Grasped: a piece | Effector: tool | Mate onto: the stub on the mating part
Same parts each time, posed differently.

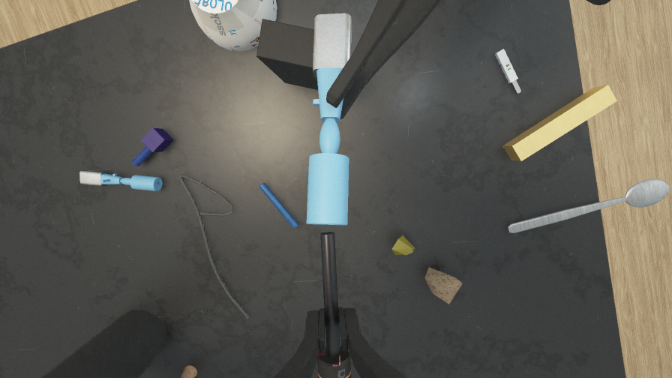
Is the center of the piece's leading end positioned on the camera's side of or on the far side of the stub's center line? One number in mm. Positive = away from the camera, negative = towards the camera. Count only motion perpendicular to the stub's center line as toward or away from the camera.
0
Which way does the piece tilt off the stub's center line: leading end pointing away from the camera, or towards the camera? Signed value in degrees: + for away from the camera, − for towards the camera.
-10
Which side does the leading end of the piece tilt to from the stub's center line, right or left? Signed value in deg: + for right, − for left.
-5
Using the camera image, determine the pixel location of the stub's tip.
(327, 233)
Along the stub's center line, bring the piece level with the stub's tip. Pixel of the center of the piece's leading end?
(327, 233)
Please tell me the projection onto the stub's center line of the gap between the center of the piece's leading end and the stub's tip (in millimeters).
3 mm

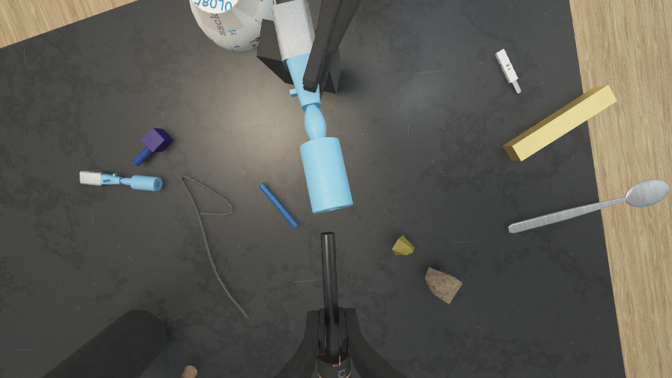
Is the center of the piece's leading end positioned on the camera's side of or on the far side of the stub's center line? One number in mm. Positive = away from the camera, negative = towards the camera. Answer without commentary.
0
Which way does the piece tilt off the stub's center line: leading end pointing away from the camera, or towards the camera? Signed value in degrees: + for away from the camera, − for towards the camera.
-10
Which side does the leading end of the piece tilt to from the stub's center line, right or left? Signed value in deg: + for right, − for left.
9
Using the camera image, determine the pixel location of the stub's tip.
(327, 233)
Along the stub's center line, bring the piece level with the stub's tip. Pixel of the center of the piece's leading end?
(334, 232)
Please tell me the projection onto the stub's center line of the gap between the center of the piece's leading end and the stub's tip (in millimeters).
9 mm

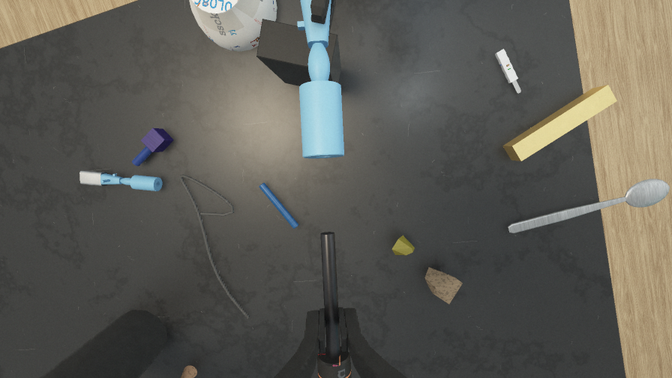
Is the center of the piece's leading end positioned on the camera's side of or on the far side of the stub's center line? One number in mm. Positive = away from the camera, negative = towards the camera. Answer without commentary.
0
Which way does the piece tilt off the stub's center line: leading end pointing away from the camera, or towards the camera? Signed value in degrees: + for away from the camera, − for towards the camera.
0
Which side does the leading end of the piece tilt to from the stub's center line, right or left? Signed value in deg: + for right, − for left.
0
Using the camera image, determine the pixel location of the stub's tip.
(327, 233)
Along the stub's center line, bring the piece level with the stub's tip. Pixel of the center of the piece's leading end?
(327, 233)
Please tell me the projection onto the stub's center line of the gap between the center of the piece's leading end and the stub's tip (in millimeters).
28 mm

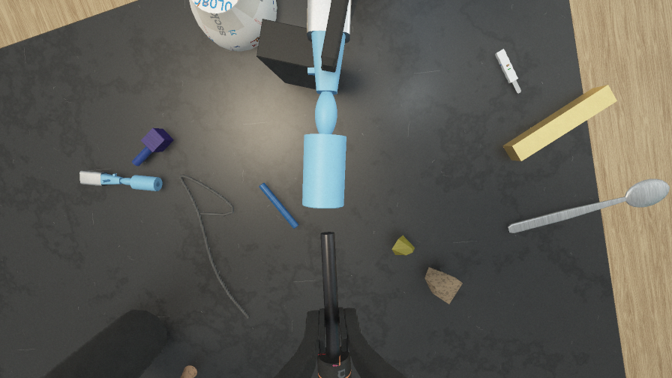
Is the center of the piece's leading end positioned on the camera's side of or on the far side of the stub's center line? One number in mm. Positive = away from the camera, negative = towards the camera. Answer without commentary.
-1
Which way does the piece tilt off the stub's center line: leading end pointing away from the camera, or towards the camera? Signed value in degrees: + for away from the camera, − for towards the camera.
3
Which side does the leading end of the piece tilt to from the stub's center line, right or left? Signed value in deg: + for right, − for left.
-5
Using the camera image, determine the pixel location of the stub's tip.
(327, 233)
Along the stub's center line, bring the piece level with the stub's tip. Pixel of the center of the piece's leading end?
(324, 233)
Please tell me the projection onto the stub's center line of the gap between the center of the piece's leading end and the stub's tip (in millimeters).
10 mm
